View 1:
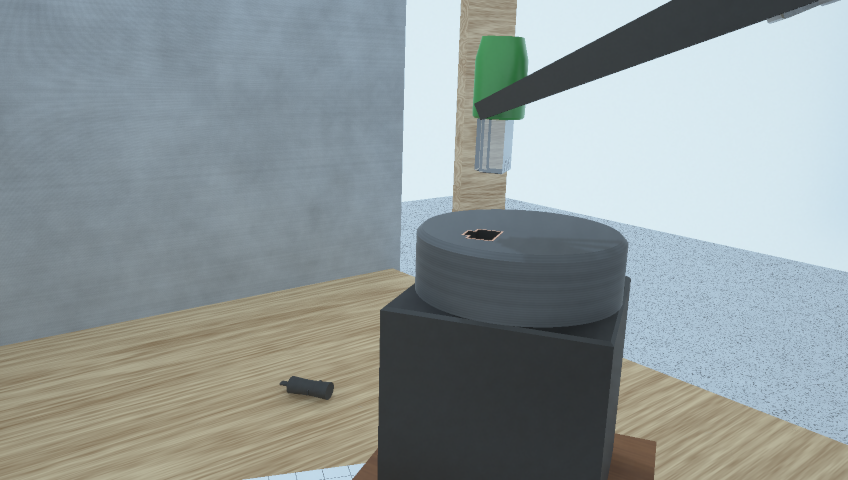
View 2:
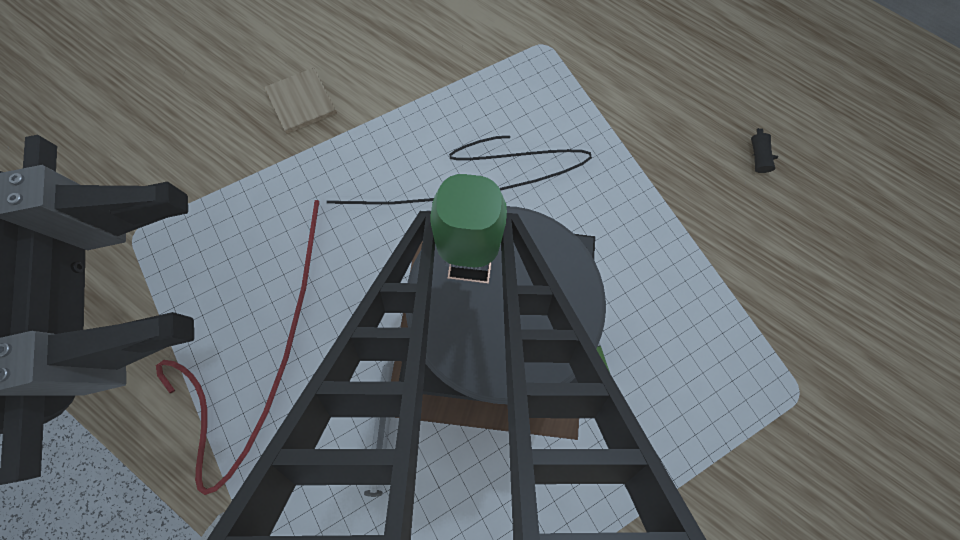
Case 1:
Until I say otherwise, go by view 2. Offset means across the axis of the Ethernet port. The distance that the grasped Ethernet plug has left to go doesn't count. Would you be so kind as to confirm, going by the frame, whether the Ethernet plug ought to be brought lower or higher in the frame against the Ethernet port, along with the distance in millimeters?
Higher, 2.0 mm
